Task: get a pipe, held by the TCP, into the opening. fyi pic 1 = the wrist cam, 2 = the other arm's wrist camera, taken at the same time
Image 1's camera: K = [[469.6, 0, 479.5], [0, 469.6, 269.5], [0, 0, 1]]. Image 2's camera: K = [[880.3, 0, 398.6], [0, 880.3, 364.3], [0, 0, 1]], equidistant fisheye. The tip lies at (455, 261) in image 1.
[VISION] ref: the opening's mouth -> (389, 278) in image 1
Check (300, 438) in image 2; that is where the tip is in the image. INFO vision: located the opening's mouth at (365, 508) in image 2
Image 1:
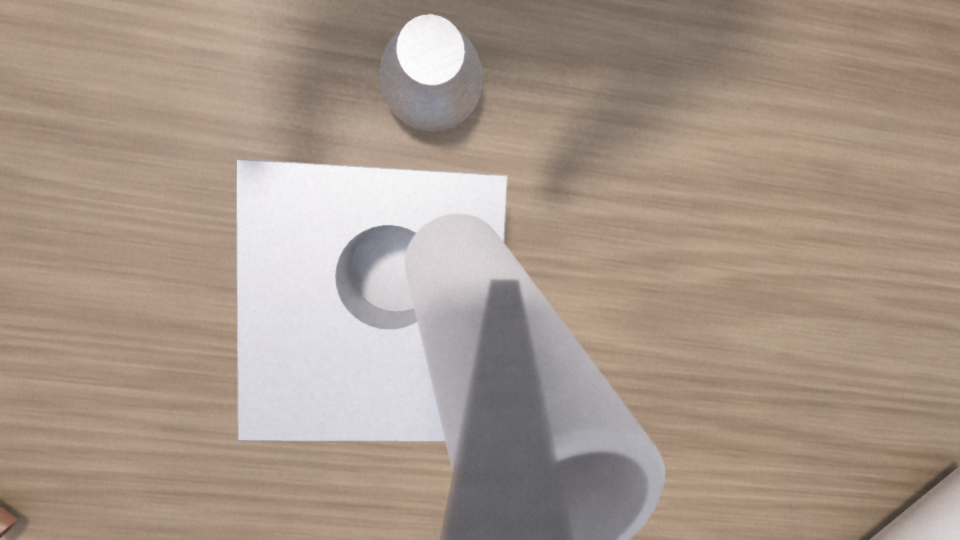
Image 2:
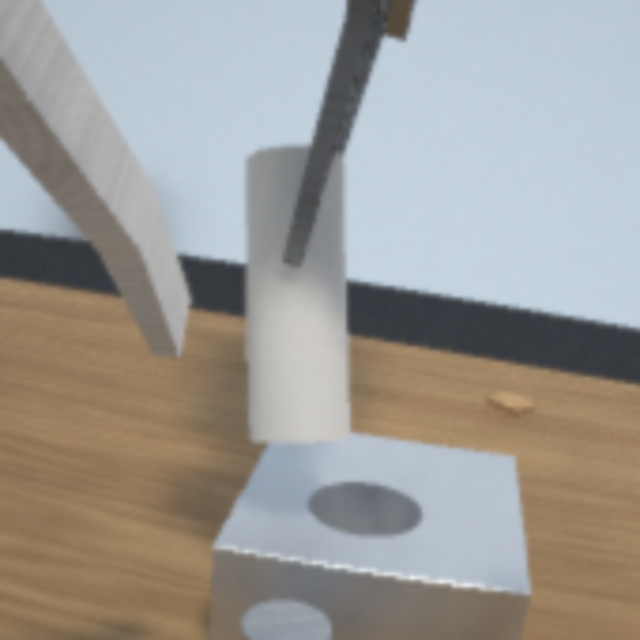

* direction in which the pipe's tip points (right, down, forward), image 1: [-0.24, -0.43, 0.87]
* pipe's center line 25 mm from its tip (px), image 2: (297, 336)
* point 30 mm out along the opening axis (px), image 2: (378, 400)
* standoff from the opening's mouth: 19.9 mm
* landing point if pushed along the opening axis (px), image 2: (293, 510)
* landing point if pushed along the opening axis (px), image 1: (452, 254)
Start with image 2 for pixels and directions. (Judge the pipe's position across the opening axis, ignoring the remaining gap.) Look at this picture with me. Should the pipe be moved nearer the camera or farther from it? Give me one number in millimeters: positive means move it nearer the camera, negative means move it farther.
-5.8 mm
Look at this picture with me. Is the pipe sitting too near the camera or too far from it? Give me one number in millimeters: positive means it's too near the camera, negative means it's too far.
+5.8 mm
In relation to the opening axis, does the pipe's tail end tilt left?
yes
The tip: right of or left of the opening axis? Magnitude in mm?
18.1 mm left
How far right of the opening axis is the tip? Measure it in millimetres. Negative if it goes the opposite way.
-18.1
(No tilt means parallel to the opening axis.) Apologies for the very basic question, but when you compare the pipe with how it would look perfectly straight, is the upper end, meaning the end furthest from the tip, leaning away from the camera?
Yes
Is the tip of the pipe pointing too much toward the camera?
Yes
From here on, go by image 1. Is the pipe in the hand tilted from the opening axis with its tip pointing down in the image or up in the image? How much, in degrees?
19 degrees up
